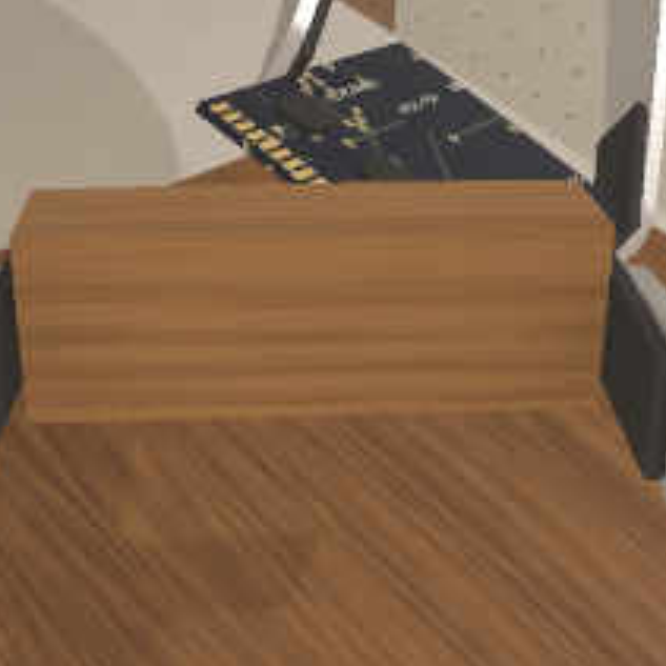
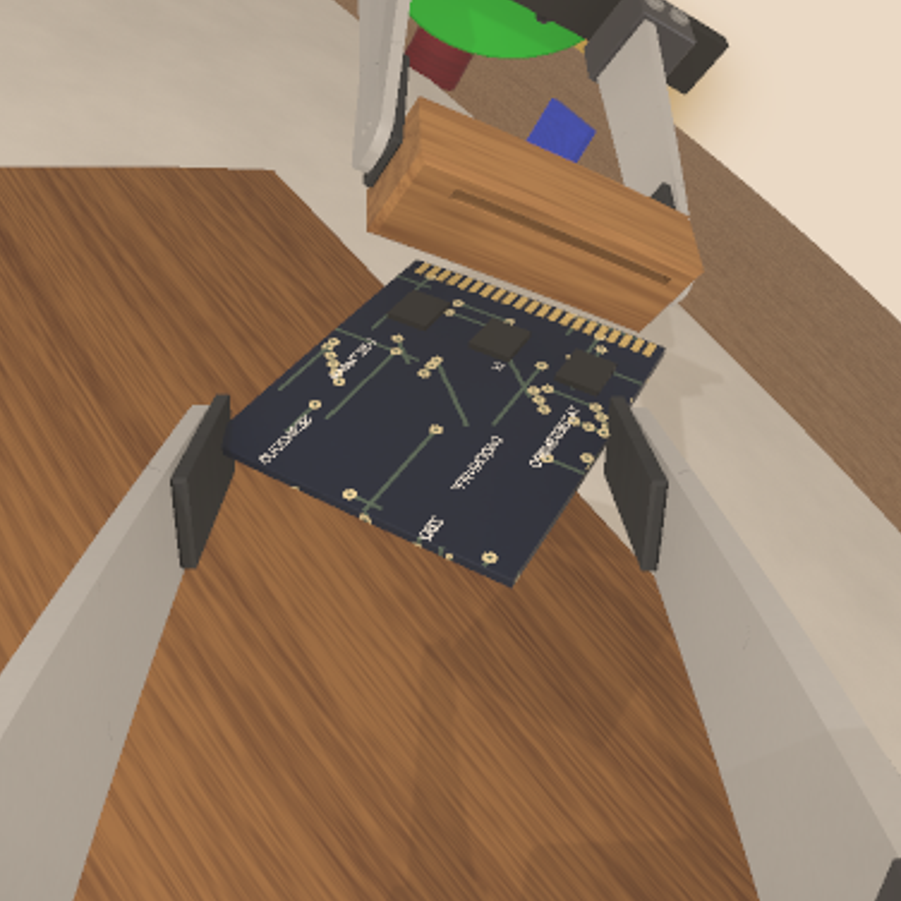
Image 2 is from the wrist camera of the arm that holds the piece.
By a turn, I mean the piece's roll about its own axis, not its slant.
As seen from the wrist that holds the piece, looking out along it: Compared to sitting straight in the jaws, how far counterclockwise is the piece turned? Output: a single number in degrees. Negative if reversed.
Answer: -2.9

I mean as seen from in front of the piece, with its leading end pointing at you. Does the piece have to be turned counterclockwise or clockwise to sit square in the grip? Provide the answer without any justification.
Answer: clockwise

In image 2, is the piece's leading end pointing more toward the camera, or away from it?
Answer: away

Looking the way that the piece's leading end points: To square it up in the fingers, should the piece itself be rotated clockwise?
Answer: no
